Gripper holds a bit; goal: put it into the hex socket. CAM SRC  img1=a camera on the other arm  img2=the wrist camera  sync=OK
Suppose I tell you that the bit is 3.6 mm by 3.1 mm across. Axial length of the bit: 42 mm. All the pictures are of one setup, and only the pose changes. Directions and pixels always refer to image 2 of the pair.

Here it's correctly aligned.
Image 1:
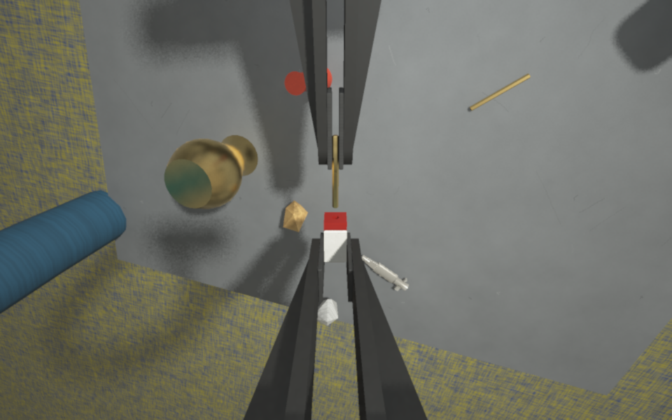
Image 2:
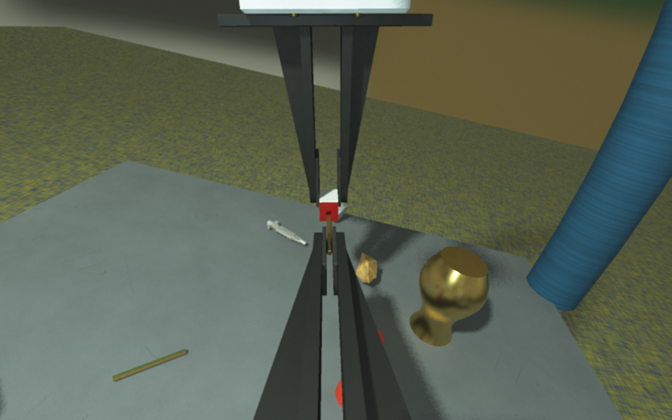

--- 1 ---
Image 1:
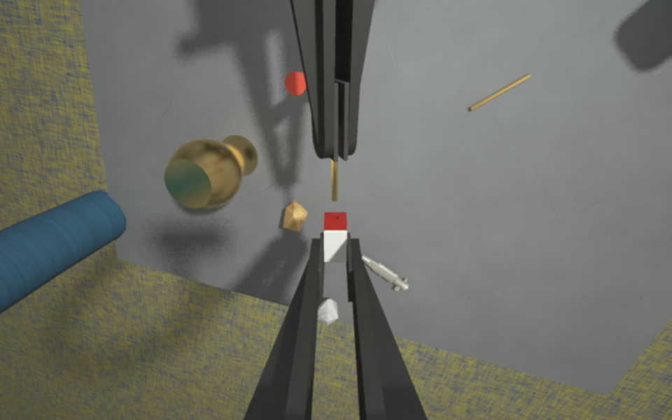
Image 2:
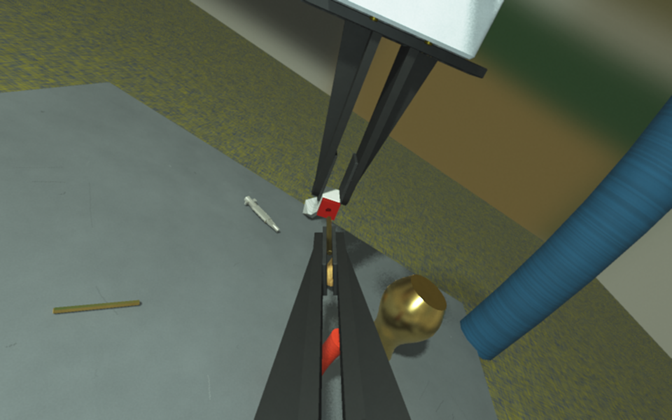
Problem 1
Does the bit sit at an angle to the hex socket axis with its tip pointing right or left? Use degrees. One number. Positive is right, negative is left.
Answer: 0
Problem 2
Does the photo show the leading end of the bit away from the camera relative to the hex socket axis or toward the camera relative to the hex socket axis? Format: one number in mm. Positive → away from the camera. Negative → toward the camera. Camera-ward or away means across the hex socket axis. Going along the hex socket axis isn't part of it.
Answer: 0.1
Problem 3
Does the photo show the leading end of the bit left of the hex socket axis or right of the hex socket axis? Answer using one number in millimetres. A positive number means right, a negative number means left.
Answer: 0.3
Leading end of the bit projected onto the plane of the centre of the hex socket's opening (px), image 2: (328, 210)
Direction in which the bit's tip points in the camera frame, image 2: [-0.02, -0.46, 0.89]

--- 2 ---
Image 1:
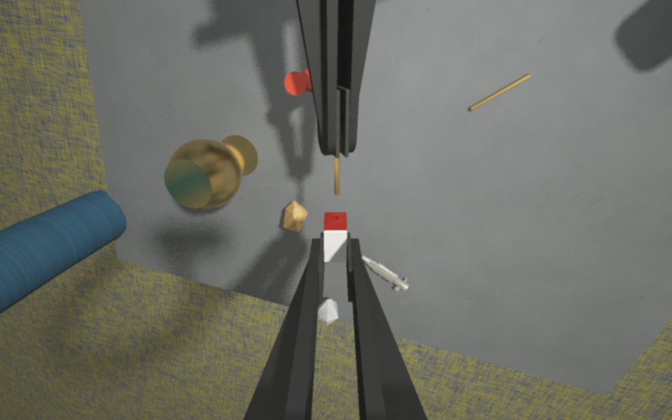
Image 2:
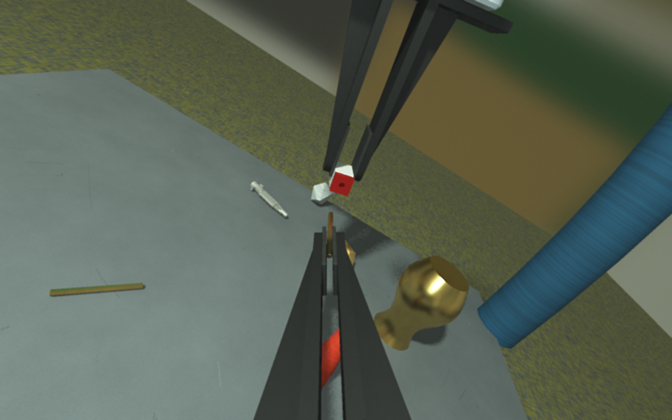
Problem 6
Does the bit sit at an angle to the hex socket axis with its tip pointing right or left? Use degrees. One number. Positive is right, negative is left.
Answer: 3
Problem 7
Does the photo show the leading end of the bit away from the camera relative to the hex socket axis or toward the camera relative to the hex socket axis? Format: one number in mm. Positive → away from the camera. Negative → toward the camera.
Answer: 17.8
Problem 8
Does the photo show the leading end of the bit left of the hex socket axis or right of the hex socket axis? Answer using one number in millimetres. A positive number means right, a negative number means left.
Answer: -8.5
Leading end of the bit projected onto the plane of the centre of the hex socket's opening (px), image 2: (330, 209)
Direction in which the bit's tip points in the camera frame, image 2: [0.01, -0.58, 0.81]

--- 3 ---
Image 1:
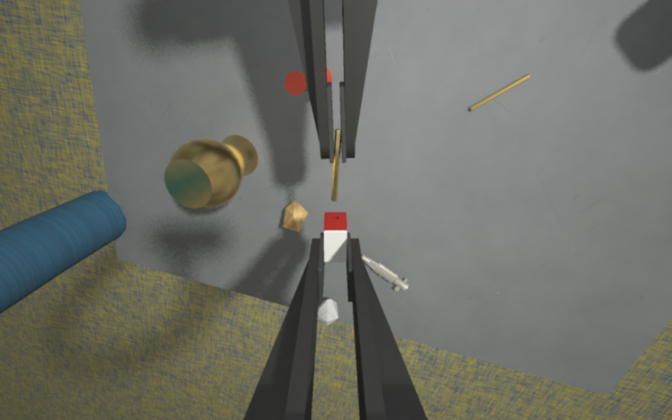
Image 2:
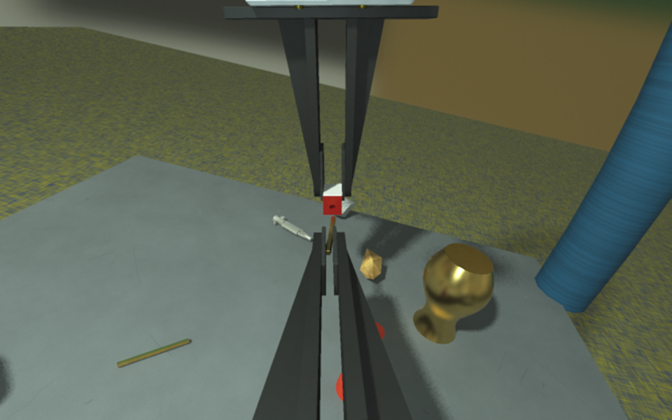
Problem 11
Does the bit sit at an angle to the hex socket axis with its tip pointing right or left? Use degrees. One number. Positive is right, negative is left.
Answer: 3
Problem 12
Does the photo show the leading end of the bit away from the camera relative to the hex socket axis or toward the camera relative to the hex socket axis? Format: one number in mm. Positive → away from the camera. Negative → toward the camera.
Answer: 4.0
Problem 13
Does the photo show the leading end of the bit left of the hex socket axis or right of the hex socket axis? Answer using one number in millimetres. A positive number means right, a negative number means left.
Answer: 0.9
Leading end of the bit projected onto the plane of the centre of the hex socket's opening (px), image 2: (333, 212)
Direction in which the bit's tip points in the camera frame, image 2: [0.07, -0.46, 0.89]

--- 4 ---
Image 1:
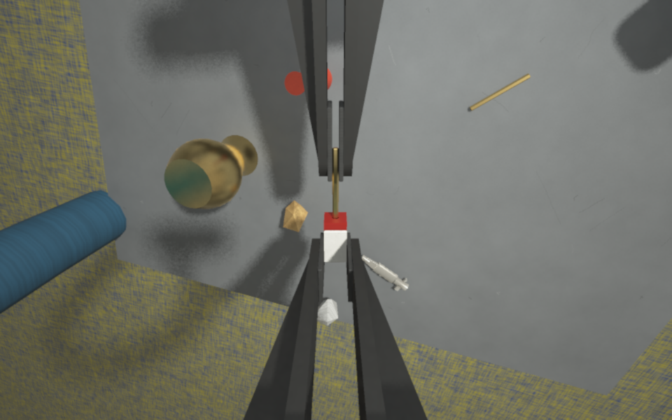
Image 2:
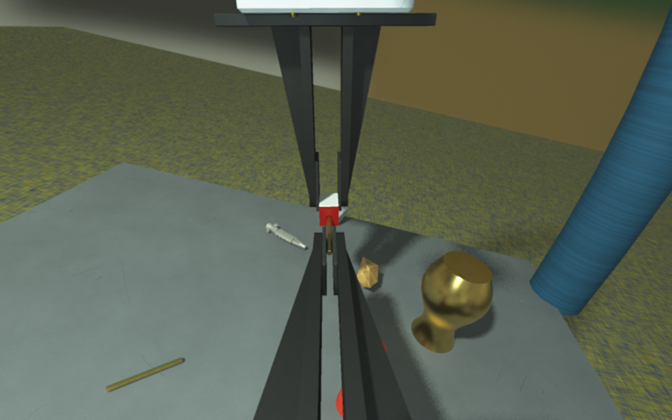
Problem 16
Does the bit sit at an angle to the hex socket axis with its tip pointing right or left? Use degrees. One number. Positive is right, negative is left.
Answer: 0
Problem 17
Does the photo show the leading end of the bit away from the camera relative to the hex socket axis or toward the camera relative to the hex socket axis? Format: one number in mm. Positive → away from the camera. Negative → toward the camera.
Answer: 0.0
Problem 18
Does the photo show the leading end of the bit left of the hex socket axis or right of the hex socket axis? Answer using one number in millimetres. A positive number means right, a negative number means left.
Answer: 0.0
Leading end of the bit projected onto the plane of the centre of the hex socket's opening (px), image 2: (328, 218)
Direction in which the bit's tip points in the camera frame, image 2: [-0.02, -0.46, 0.89]

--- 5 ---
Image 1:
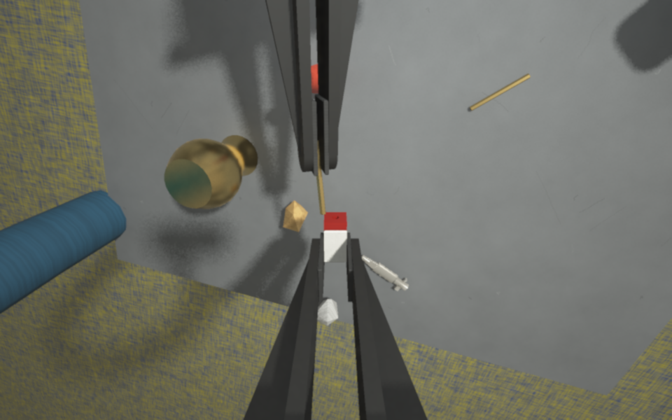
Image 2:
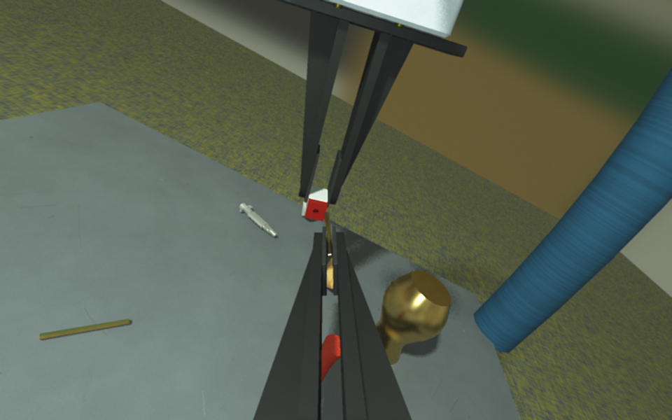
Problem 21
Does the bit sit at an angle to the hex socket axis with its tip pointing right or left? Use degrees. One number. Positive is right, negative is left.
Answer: -3
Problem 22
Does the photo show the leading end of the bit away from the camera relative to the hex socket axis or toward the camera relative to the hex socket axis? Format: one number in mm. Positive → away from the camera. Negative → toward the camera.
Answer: -0.6
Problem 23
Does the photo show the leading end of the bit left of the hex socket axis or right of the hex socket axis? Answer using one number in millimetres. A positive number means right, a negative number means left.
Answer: 7.4
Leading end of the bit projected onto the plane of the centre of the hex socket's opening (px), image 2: (326, 211)
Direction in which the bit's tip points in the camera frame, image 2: [-0.07, -0.59, 0.81]
